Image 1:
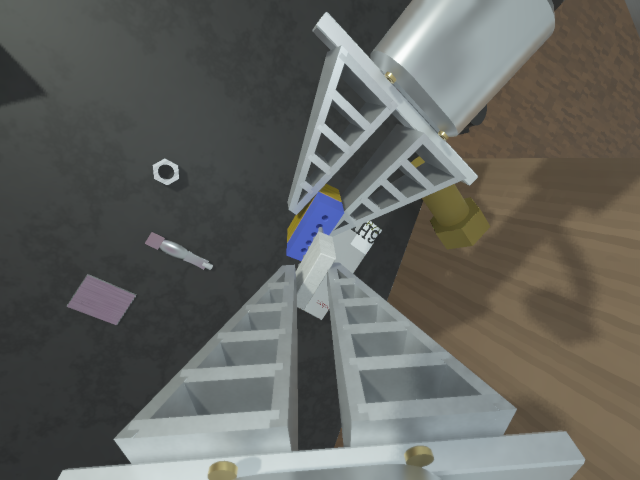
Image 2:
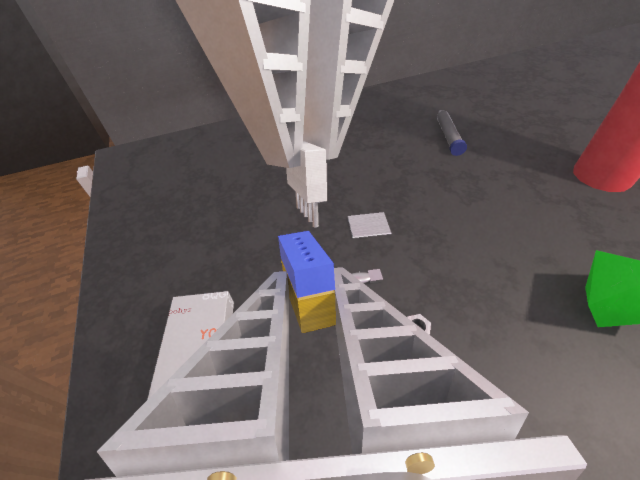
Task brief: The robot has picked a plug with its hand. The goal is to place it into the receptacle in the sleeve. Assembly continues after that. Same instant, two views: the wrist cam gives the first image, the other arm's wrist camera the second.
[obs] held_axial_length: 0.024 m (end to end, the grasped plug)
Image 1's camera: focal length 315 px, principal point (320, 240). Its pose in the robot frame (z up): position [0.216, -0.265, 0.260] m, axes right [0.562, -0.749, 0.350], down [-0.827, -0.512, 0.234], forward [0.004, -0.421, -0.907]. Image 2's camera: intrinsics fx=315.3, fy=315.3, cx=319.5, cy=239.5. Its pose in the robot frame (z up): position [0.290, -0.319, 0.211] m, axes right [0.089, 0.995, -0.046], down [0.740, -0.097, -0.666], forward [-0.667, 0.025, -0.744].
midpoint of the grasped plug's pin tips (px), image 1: (310, 247)
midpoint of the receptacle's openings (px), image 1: (314, 235)
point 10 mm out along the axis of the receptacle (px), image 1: (315, 248)
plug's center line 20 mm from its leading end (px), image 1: (311, 276)
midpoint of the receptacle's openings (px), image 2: (302, 248)
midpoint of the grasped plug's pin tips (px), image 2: (306, 216)
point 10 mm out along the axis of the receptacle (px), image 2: (299, 221)
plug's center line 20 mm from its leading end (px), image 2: (303, 156)
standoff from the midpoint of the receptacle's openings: 11.4 mm
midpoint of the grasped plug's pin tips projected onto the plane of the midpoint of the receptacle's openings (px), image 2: (309, 246)
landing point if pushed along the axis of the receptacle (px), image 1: (309, 232)

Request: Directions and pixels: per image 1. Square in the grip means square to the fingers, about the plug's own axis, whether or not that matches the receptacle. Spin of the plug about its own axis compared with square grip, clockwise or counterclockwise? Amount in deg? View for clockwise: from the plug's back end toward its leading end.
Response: clockwise, 28°

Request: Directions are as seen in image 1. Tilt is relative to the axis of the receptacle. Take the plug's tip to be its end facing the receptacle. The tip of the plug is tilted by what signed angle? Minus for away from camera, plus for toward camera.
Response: -4°

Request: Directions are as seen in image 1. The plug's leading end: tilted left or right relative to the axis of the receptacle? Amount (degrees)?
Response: 0°

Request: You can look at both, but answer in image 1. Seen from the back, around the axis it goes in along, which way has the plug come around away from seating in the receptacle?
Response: Counterclockwise

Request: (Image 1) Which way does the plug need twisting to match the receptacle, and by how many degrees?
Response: Clockwise, 2°

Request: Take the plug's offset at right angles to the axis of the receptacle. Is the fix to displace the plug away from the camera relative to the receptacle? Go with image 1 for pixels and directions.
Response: Yes

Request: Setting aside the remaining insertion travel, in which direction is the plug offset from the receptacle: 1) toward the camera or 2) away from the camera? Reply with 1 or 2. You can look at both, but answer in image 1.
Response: 1

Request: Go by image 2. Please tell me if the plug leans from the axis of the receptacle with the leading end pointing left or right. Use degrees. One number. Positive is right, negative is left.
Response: -2

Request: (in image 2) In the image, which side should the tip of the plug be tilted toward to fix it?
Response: Right
